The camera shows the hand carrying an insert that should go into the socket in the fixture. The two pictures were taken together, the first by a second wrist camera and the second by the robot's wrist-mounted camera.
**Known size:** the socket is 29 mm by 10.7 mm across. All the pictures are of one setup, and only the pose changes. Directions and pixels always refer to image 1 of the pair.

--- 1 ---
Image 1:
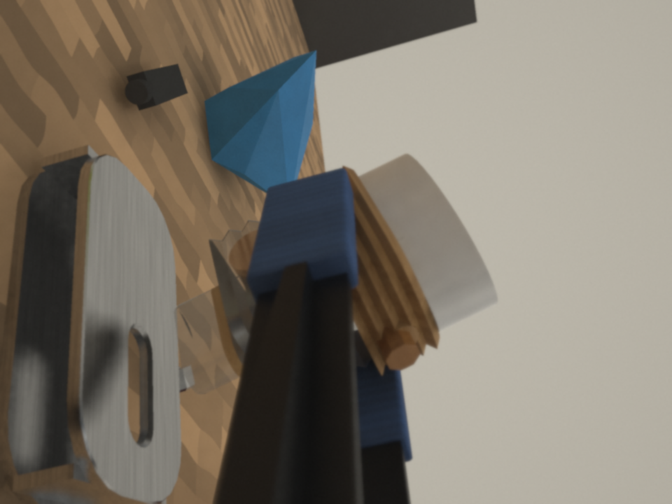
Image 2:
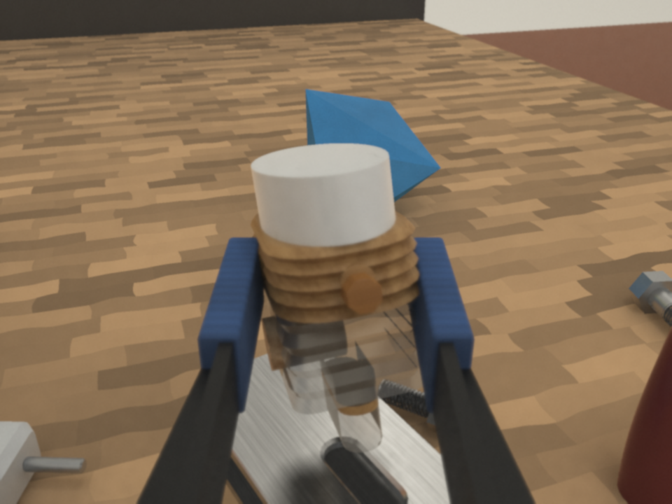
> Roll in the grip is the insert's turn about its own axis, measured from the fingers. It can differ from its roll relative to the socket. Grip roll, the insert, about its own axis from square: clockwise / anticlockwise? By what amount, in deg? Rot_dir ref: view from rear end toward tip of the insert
anticlockwise, 13 degrees

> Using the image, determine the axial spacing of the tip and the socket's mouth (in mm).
11.5 mm

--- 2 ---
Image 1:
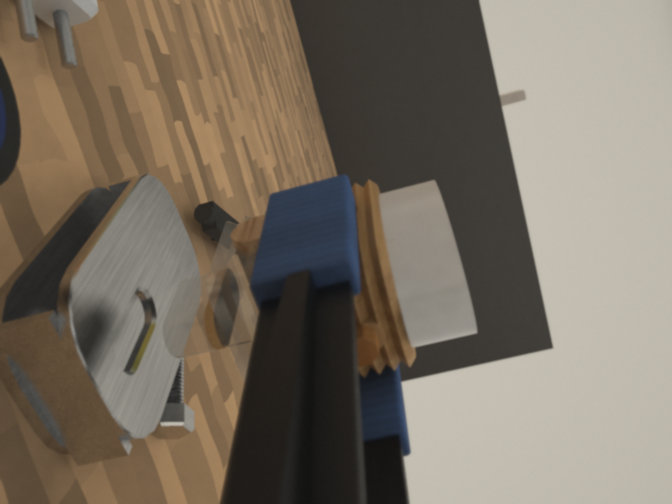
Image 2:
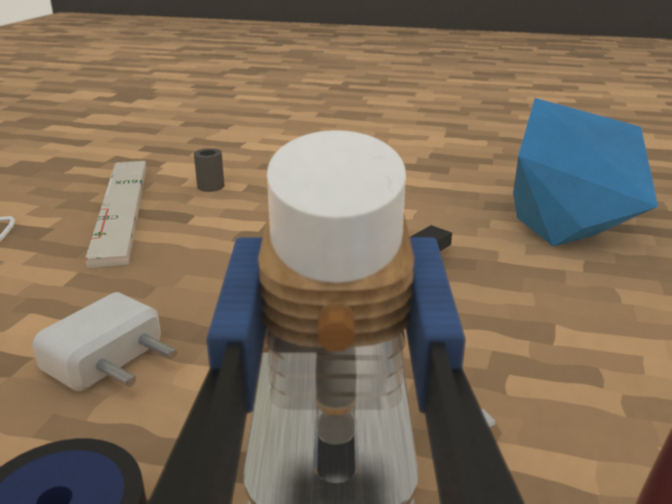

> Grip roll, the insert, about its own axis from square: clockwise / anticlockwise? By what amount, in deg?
0 degrees

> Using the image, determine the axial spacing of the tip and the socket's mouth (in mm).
11.8 mm

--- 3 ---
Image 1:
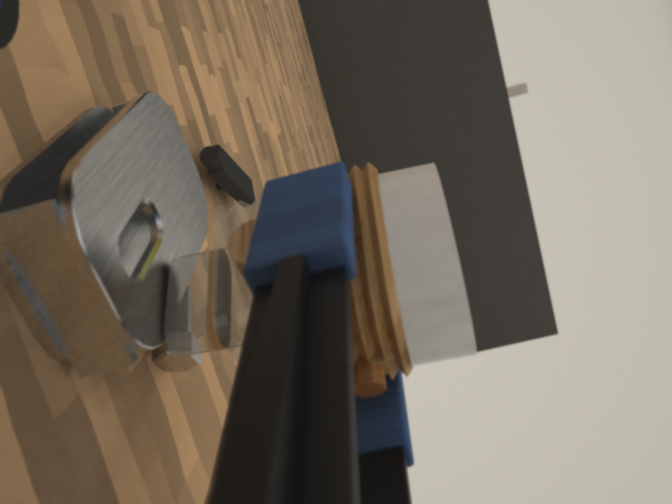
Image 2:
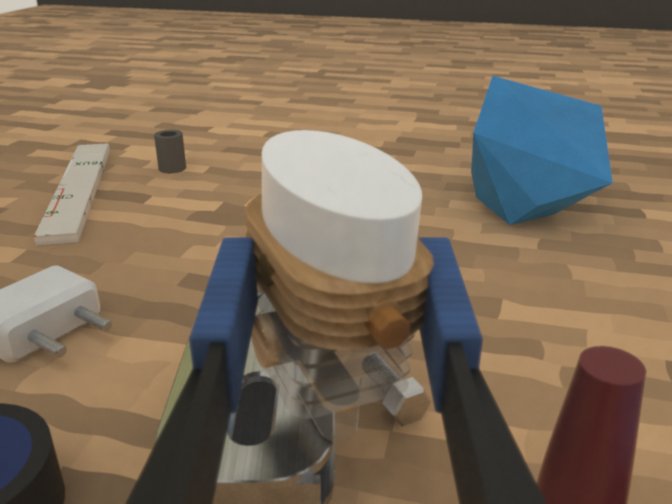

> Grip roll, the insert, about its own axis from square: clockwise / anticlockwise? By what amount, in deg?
anticlockwise, 24 degrees

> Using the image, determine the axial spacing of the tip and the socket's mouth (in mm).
0.7 mm
